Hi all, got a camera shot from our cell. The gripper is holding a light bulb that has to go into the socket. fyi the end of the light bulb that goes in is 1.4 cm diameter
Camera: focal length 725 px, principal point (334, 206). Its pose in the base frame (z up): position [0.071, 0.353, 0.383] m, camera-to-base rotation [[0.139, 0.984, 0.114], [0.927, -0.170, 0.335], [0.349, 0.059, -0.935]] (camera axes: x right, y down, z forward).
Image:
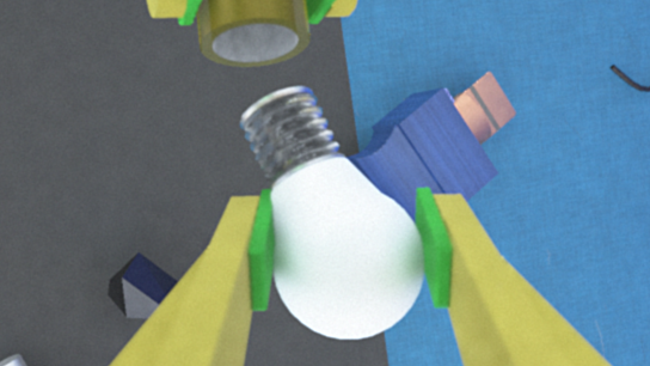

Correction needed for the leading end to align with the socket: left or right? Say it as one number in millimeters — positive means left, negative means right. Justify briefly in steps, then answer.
Leading end at (275, 106), socket at (255, 44)
Gap along the axis ≈ 11.9 mm
Pushed straight in, it lands at (268, 42)
Its miss has a component of 12.8 px right
Scale that way ≈ 5.76 px/mm
Offset = 12.8 / 5.76 = 2.2 mm
Answer: 2.2
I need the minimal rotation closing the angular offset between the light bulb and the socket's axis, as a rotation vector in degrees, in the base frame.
[5, 6, -15]
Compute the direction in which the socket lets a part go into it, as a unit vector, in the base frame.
[-0.95, 0.11, -0.30]
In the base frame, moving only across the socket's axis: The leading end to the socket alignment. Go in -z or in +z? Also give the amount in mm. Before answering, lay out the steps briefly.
Move right ≈ -2.2 mm, along [0.03, 0.96, 0.27]
Move away from the camera ≈ 0.2 mm, along [0.31, 0.25, -0.92]
z: -2.2 × 0.27 + 0.2 × -0.92 = -0.8 mm
Answer: -z, 0.8 mm
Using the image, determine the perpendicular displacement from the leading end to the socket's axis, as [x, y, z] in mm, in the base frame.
[0.0, -2.1, -0.8]
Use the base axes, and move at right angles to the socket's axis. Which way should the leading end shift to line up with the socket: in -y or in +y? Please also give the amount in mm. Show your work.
Move right ≈ -2.2 mm, along [0.03, 0.96, 0.27]
Move away from the camera ≈ 0.2 mm, along [0.31, 0.25, -0.92]
y: -2.2 × 0.96 + 0.2 × 0.25 = -2.1 mm
Answer: -y, 2.1 mm
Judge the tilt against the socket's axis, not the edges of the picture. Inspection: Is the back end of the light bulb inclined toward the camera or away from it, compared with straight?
The back end is inclined 2° toward the camera.
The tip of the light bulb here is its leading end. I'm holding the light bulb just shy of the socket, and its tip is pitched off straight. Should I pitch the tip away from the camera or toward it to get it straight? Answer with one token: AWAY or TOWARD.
TOWARD
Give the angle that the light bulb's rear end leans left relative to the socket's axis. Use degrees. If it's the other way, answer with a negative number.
-17
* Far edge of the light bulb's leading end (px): (277, 120)
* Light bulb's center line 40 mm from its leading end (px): (376, 321)
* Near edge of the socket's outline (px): (252, 24)
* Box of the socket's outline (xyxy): [212, 23, 297, 61]
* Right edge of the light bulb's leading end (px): (311, 91)
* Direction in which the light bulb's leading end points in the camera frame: [-0.42, -0.89, 0.20]
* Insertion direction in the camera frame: [-0.13, -0.97, 0.21]
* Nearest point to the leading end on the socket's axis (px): (262, 108)
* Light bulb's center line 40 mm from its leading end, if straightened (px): (304, 342)
